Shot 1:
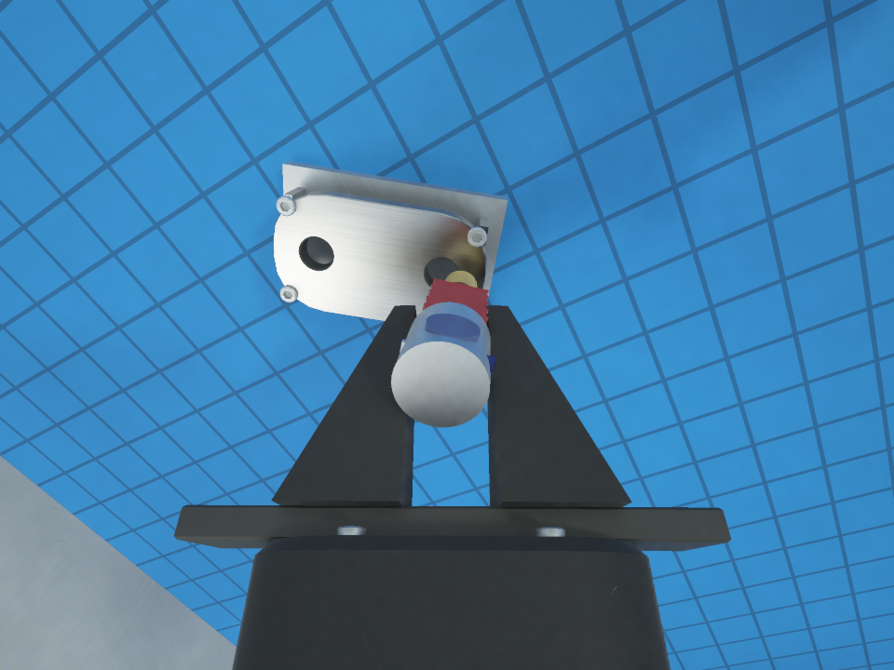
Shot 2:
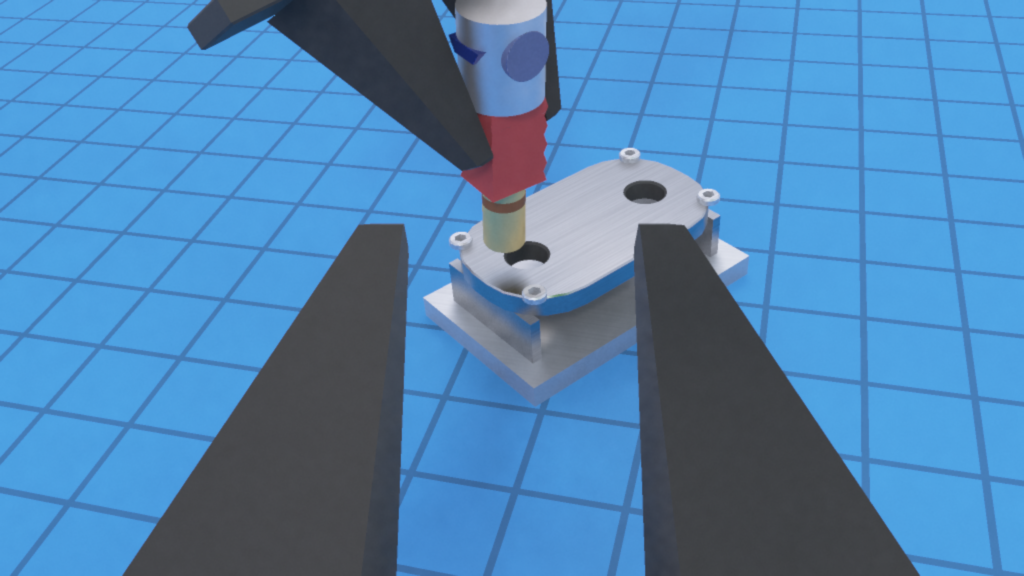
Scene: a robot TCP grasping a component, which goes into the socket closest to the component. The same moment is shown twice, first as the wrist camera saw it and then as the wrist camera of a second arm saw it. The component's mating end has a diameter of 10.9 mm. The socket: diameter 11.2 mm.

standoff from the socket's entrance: 0.0084 m
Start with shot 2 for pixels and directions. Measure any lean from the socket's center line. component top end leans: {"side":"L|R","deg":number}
{"side":"R","deg":3.2}
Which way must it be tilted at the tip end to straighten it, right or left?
right
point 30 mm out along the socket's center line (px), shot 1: [431, 311]
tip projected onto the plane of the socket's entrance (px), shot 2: [506, 266]
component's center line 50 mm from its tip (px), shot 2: [501, 63]
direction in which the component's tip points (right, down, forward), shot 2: [0.01, 0.76, 0.65]
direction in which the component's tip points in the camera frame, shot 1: [0.09, -0.41, 0.91]
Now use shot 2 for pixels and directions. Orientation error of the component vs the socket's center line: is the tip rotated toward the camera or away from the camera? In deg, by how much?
away, 2.4°
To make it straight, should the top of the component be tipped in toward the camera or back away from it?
It should be tipped 2.4 degrees back away from the camera.
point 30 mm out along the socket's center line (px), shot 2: [520, 157]
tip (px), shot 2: [504, 240]
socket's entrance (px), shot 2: [527, 254]
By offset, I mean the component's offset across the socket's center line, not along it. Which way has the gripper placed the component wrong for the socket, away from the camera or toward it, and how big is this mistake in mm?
Toward the camera, 4.3 mm.
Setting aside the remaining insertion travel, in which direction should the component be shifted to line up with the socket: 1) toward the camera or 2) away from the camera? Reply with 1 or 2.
2
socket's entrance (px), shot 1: [441, 274]
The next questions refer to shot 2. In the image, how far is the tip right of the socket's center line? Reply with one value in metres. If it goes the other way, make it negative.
-0.0056
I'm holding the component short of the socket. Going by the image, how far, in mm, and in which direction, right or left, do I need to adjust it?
5.6 mm, right
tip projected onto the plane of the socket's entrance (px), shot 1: [461, 277]
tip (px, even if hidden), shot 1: [460, 286]
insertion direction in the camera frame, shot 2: [0.07, 0.78, 0.62]
